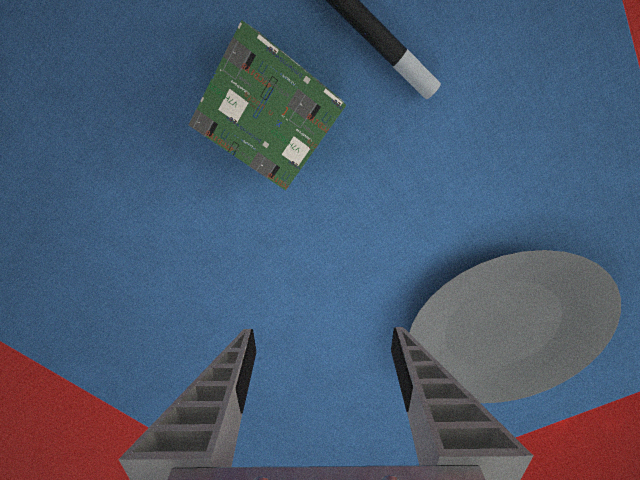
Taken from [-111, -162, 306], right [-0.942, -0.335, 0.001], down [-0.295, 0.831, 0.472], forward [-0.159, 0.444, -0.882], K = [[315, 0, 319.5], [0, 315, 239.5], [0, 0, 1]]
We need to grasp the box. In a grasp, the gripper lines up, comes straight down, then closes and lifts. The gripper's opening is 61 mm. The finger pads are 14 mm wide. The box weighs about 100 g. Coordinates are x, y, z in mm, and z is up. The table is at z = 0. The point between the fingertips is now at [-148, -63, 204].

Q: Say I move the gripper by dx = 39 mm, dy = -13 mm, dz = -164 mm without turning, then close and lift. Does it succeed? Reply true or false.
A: false
